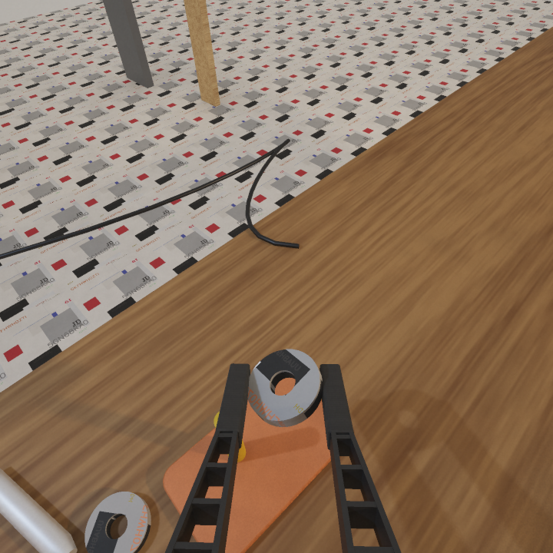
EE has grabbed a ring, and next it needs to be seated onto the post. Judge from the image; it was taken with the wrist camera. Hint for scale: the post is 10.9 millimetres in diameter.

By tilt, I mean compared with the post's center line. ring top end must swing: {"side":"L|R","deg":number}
{"side":"R","deg":17}
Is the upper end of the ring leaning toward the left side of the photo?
Yes
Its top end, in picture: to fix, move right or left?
right
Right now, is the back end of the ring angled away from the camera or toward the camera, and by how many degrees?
Away from the camera, 7 degrees
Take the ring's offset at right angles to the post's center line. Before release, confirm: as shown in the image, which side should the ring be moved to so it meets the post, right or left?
Left
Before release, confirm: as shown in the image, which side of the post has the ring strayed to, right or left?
Right
